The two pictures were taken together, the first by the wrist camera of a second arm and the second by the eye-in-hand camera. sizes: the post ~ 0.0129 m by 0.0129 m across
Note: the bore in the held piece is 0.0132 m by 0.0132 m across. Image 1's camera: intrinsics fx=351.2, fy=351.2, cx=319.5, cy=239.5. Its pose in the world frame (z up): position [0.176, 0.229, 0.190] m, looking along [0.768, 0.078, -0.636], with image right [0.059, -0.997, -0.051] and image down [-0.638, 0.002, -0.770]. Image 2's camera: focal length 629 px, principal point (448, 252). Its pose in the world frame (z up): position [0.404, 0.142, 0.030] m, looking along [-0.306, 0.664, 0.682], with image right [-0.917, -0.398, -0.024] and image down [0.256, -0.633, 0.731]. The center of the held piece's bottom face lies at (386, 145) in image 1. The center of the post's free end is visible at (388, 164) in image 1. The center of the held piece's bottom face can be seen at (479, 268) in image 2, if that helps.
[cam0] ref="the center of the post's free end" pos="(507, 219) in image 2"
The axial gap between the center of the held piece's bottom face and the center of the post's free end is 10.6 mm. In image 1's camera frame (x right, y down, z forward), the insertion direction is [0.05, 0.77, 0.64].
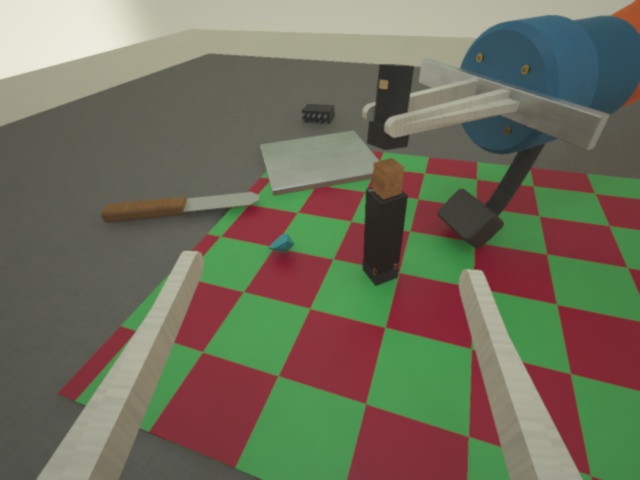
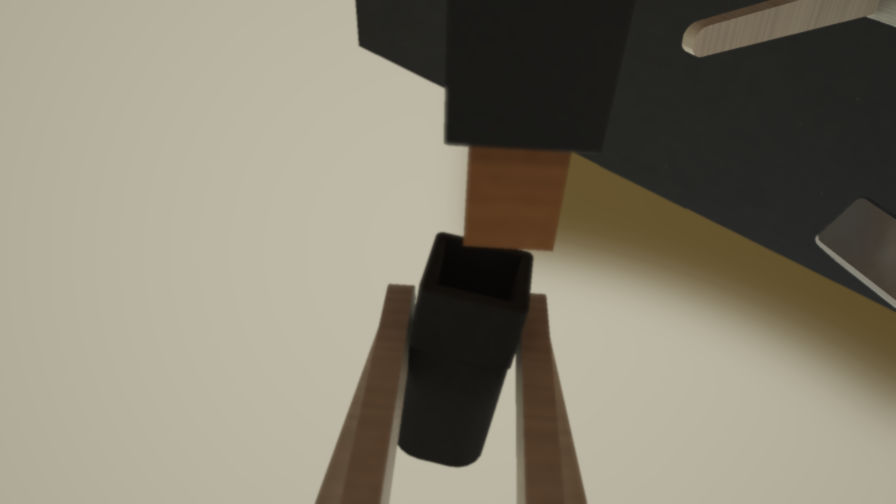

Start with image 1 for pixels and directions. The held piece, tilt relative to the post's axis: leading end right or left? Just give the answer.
left
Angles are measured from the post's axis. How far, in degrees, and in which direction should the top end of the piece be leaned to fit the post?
3° to the left
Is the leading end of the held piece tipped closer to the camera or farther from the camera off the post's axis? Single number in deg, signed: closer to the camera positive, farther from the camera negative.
11
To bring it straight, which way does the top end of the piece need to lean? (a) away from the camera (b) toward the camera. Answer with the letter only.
b
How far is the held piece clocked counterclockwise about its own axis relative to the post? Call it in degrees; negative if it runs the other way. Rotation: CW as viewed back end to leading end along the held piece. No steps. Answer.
6
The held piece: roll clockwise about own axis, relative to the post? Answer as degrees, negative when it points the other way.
-6
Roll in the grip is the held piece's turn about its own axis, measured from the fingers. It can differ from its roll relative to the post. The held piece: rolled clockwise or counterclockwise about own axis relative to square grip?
counterclockwise
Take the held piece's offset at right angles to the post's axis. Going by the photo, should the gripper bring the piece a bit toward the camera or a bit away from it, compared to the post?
A bit toward the camera, 3 mm.
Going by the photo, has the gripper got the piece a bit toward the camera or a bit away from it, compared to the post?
A bit away from the camera, 3 mm.
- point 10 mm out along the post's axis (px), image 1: (390, 148)
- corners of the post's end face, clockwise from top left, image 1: (373, 162), (392, 157), (404, 166), (385, 171)
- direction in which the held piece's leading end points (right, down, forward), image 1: [-0.03, 0.87, 0.49]
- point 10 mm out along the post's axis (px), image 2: (502, 267)
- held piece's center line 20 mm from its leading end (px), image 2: (458, 356)
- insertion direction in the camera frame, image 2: [0.02, -0.73, -0.68]
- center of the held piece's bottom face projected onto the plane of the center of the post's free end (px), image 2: (484, 218)
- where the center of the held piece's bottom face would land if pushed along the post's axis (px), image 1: (385, 162)
